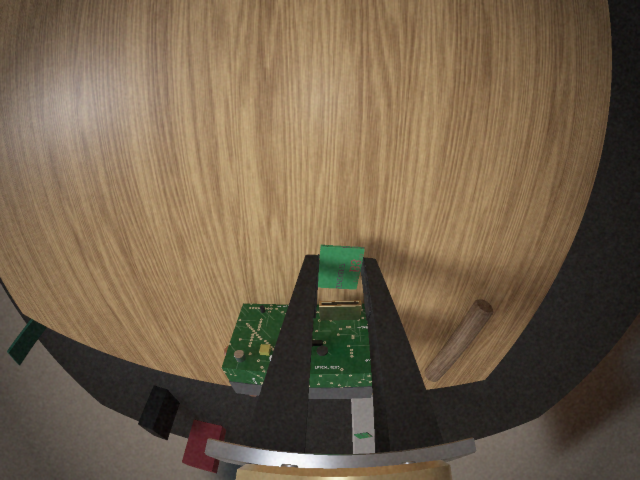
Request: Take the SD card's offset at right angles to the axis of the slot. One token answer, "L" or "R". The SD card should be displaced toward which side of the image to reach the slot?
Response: R
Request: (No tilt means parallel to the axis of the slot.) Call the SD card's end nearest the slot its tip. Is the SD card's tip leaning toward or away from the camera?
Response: It's leaning away from the camera.
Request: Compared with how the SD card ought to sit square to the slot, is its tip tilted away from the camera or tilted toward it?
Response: Away from the camera
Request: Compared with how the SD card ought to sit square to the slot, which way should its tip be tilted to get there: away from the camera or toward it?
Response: Toward it
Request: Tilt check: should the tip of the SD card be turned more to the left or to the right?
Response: right
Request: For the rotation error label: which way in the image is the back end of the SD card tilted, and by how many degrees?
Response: Right, 5.5°
